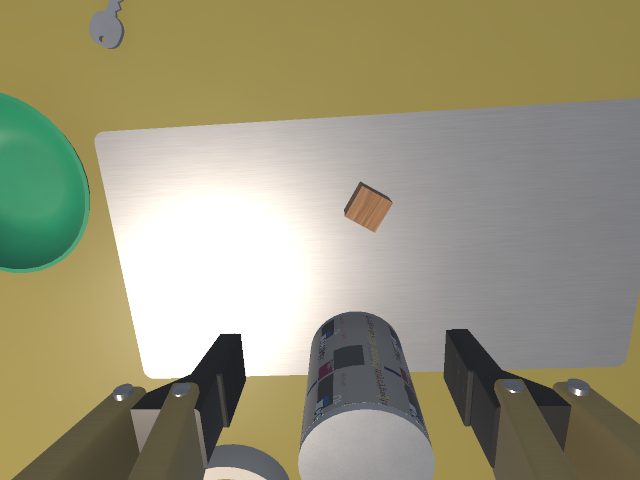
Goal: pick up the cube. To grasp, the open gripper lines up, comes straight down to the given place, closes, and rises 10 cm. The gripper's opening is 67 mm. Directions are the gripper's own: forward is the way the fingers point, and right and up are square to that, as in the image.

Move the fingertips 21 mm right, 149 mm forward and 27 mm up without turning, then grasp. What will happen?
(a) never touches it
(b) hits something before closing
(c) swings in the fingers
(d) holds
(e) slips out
d

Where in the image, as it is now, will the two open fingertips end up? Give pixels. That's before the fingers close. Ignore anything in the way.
(319, 199) and (417, 195)

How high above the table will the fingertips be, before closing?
14 mm

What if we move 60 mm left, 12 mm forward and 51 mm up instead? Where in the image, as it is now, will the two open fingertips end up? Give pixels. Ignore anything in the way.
(64, 208) and (258, 201)

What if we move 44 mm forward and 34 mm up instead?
(260, 226) and (419, 221)

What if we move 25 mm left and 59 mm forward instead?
(221, 288) and (358, 285)

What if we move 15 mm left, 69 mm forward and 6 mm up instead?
(244, 268) and (376, 265)

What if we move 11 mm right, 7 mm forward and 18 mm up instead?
(275, 298) and (475, 294)

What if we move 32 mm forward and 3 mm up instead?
(261, 307) and (423, 303)

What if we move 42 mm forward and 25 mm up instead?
(260, 248) and (419, 243)

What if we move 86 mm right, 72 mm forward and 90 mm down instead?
(435, 419) and (554, 418)
